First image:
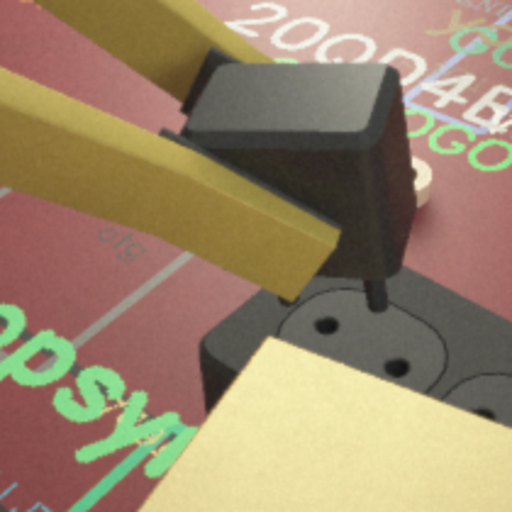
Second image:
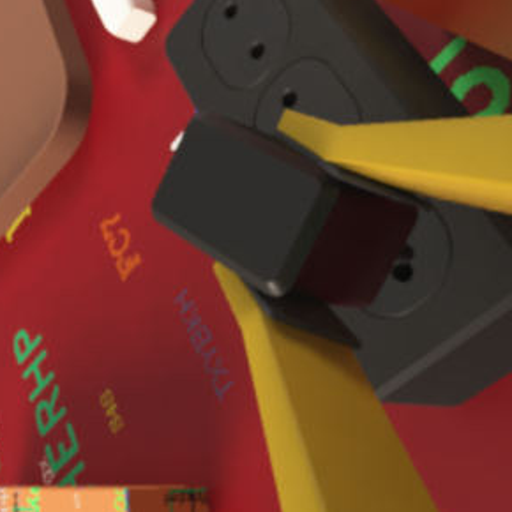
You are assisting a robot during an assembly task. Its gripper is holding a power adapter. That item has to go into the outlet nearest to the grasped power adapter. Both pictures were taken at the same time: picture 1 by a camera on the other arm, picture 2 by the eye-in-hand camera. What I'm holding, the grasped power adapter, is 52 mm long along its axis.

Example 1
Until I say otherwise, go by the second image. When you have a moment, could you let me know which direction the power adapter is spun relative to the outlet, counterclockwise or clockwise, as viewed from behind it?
Counterclockwise

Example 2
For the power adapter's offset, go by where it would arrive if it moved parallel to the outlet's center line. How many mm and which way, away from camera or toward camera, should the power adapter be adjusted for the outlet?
6 mm away from the camera.

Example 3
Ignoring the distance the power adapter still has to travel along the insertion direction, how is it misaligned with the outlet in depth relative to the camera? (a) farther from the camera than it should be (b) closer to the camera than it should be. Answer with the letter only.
b

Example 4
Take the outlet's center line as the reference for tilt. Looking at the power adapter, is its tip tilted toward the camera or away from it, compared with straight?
away

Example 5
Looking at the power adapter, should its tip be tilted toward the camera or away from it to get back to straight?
toward
